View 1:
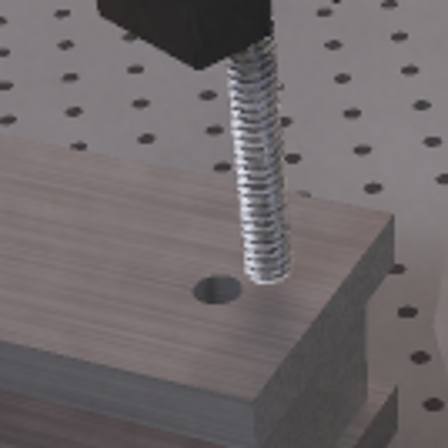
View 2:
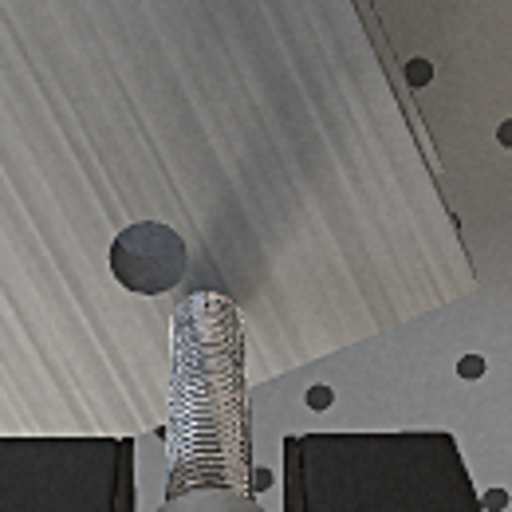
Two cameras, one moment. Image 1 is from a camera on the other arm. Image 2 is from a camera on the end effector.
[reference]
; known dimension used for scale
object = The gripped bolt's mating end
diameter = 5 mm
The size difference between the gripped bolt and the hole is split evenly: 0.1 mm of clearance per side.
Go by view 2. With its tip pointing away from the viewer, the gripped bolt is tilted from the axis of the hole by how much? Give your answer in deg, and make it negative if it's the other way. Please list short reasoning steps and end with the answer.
If it were straight, the gripped bolt would be seen about 24° from end-on
It's seen about 22° from end-on
Its tail end leans 24 - 22 = 2° toward the viewer, so its tip points away from the viewer
=> 2
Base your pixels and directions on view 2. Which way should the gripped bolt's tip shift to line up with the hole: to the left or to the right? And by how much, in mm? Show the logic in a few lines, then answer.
Tip at (207, 324), hole at (148, 258)
Gap along the axis ≈ 2.2 mm
Pushed straight in, it lands at (206, 311)
Its miss has a component of 58.8 px to the right
Scale that way ≈ 15.15 px/mm
Offset = 58.8 / 15.15 = 3.9 mm
=> left, 3.9 mm
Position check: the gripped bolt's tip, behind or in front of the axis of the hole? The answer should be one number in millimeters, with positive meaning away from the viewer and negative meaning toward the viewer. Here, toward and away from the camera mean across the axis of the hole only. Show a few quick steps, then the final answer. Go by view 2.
View 2: tip at (207, 324), hole at (148, 258)
View 1: tip at (269, 272), hole at (217, 289)
Let g be the gap along the axis, d the offset away from view 2's camera, and s the offset to the right in view 2
s ≈ 3.9 mm
In view 2 it looks 4.1 mm out along the axis: 0.38 g + 0.93 d - 0.03 s = 4.1
In view 1 it looks 1.3 mm out along the axis: 0.82 g - 0.47 d + 0.33 s = 1.3
Solving: g = 2.1 mm, d = 3.7 mm
=> 3.7
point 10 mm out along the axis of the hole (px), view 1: (212, 208)
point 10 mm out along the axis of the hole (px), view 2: (145, 320)
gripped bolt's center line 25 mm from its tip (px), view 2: (209, 493)
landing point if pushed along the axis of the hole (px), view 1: (270, 290)
